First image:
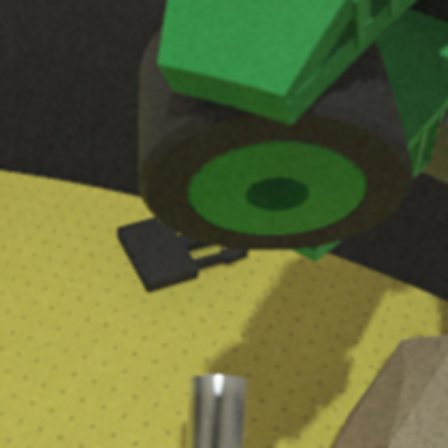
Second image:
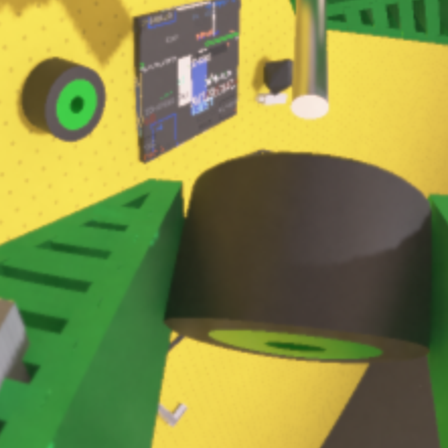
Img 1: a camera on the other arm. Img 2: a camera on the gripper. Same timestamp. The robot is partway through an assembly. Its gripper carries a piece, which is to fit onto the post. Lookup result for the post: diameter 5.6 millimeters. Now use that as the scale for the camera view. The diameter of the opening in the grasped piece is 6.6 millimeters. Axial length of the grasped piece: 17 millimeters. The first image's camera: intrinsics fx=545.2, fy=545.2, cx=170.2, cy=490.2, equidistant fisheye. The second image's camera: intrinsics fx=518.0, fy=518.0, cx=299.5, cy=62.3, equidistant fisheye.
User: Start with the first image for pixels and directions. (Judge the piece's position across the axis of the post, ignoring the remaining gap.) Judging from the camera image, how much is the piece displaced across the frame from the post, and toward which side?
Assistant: 5.4 mm toward the right
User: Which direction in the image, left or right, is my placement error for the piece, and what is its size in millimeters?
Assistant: Right, 5.4 mm
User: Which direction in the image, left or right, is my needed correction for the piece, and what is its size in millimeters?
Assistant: Left, 5.4 mm
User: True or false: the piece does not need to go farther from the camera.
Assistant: False
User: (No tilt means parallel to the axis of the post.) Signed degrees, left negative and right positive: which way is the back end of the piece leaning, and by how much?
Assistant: -4.3°
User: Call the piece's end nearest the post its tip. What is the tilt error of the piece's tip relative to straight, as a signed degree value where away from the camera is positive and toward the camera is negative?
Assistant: -5.3°
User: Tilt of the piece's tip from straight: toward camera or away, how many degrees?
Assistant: Toward, 5.3°
